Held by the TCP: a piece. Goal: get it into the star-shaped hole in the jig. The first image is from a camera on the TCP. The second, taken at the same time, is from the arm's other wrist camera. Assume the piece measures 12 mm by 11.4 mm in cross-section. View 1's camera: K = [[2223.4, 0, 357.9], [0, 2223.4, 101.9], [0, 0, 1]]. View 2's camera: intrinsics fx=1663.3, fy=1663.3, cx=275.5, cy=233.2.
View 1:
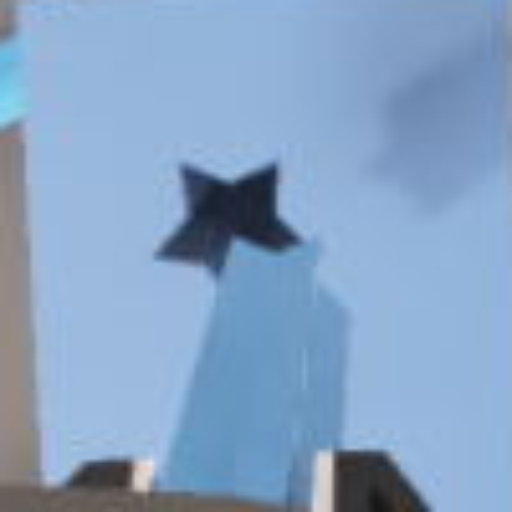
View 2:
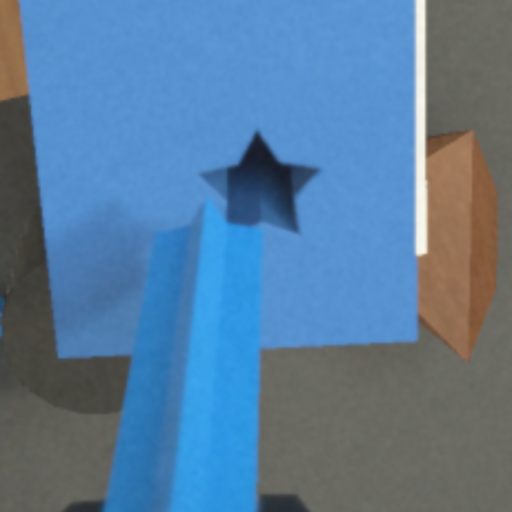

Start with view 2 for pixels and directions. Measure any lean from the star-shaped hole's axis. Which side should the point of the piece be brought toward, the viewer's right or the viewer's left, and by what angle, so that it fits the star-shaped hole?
The viewer's left, 1.7°
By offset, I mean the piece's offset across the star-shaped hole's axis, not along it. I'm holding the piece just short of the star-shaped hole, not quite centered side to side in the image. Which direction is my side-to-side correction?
Rightward.
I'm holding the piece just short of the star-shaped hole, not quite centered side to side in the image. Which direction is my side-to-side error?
Leftward.
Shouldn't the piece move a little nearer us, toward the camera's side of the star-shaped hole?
No
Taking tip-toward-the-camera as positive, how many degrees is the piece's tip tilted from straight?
-3.1 degrees
